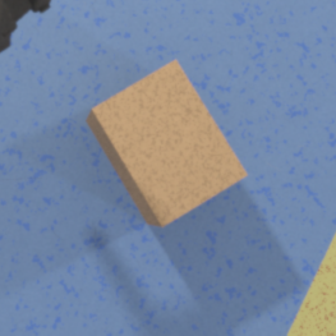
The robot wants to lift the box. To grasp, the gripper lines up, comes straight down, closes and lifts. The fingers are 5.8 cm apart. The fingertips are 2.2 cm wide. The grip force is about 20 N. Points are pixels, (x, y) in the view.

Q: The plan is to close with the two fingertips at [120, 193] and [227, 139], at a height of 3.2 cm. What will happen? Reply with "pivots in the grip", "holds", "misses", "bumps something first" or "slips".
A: holds
